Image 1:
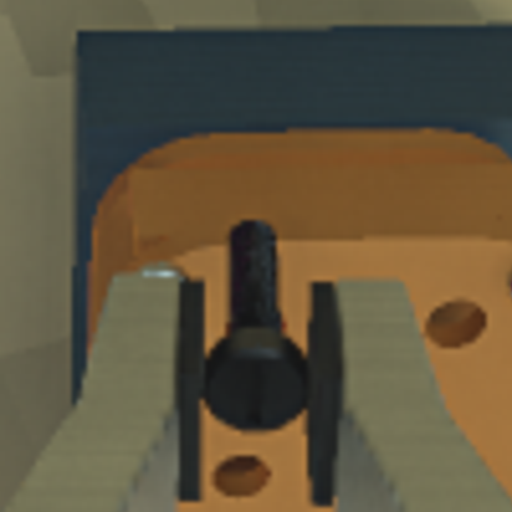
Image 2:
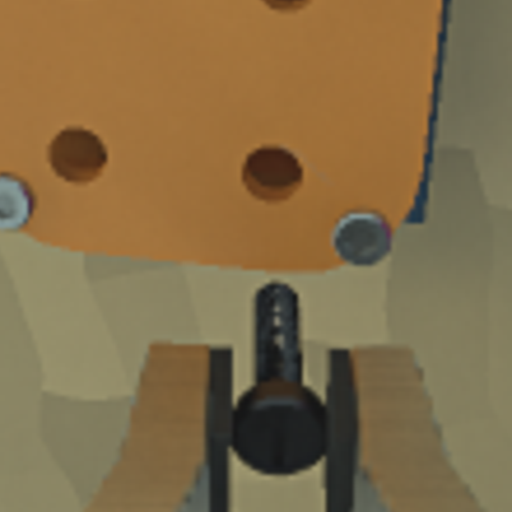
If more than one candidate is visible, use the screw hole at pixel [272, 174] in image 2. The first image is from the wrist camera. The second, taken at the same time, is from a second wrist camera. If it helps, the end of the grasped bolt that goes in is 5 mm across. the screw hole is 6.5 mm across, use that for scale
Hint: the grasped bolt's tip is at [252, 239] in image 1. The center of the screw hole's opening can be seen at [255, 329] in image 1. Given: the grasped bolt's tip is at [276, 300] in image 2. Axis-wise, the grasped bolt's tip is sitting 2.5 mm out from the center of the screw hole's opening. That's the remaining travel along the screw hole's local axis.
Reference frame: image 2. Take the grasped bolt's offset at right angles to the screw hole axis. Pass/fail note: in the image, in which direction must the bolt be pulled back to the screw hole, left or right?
Left

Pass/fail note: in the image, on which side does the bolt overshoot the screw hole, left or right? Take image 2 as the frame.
Right

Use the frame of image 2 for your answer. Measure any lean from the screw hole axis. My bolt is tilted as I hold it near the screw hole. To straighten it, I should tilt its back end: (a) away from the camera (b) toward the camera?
b

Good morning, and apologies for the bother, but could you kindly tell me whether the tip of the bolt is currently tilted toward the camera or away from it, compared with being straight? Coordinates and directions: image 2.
Toward

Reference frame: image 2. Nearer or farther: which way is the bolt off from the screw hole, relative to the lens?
Farther

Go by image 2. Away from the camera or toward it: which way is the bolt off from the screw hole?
away

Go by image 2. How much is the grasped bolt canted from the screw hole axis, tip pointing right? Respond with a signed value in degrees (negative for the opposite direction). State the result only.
-8

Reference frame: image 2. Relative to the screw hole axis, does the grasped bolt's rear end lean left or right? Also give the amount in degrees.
Right, 8 degrees
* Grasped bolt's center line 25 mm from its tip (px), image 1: [255, 387]
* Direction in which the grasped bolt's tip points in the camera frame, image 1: [0.07, -0.53, 0.84]
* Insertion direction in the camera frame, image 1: [-0.05, -0.61, 0.79]
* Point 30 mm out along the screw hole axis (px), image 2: [238, 296]
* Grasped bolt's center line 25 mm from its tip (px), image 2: [279, 434]
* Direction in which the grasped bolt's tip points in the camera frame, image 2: [0.07, -0.53, 0.84]
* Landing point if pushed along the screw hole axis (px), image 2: [278, 290]
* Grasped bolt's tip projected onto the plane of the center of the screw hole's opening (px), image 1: [248, 224]
